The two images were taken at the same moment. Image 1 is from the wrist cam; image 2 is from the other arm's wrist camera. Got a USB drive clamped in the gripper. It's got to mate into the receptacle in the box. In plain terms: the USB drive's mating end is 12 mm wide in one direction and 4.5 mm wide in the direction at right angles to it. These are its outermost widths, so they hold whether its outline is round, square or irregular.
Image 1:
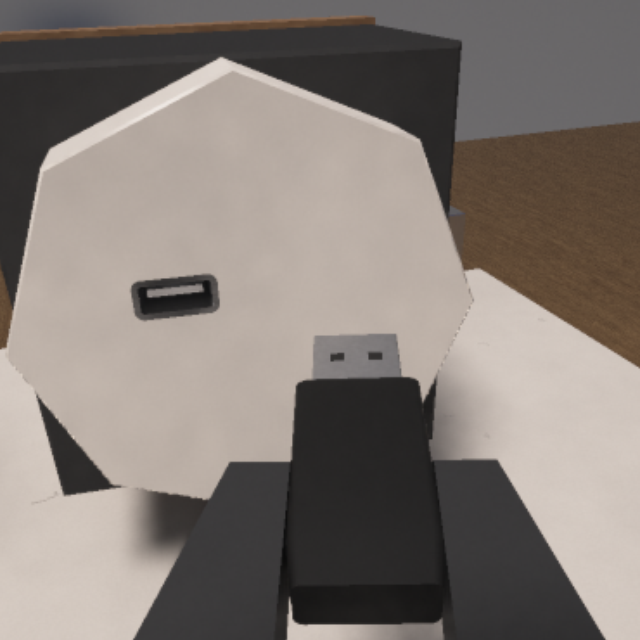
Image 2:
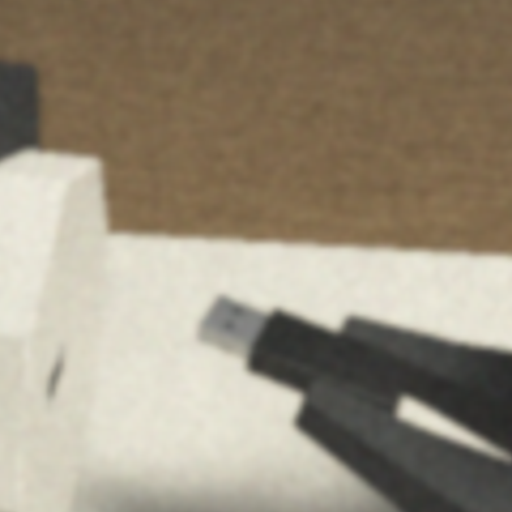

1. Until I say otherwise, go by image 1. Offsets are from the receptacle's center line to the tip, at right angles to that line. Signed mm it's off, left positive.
-24.0 mm
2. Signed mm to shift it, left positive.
24.0 mm
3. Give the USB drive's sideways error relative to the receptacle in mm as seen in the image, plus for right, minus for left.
+24.0 mm
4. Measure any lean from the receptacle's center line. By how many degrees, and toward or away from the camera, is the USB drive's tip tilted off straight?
4.1 degrees, toward the camera.
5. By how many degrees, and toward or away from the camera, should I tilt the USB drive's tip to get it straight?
4.1 degrees, away from the camera.
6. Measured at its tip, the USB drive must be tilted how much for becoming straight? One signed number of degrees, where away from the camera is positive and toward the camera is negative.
+4.1°
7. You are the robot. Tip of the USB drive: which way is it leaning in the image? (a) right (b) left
a
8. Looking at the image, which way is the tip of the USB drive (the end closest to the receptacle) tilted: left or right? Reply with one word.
right
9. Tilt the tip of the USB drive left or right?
Left
